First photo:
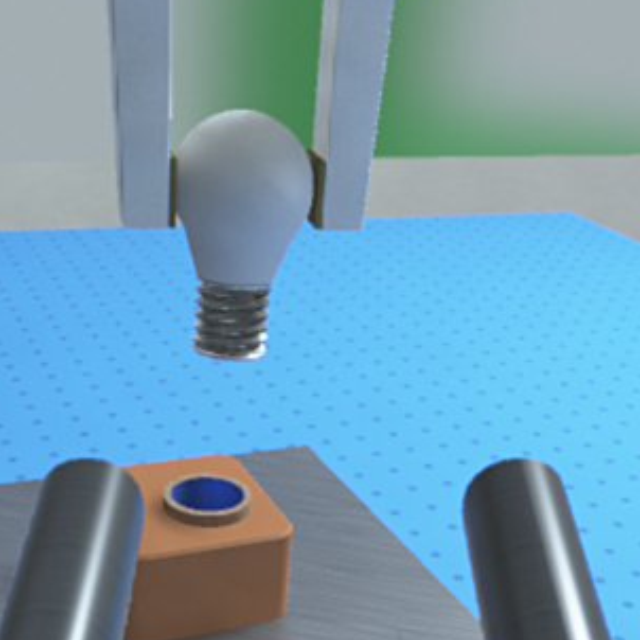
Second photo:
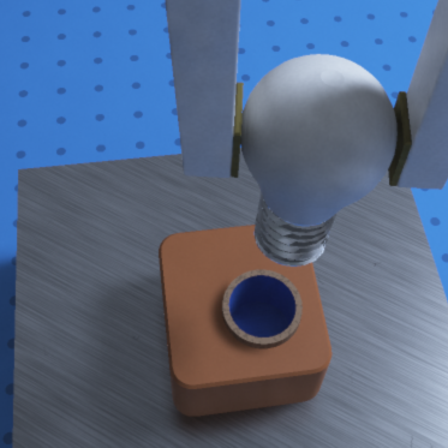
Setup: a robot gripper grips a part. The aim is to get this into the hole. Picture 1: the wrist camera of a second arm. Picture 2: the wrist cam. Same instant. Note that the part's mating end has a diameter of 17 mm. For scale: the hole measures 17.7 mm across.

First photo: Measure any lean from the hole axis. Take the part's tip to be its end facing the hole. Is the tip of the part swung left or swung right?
It's swung left.
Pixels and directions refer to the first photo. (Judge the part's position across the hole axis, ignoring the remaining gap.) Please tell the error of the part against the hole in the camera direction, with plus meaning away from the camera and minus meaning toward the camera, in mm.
+2.1 mm
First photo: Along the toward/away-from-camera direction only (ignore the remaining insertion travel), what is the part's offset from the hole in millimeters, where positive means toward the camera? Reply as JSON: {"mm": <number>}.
{"mm": -2.1}
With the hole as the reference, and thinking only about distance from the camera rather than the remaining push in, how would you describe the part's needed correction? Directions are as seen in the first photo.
Closer to the camera
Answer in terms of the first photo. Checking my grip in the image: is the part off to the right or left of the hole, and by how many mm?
Right, 3.5 mm
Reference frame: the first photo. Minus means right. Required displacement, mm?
3.5 mm
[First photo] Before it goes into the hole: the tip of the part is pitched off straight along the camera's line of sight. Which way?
Toward the lens
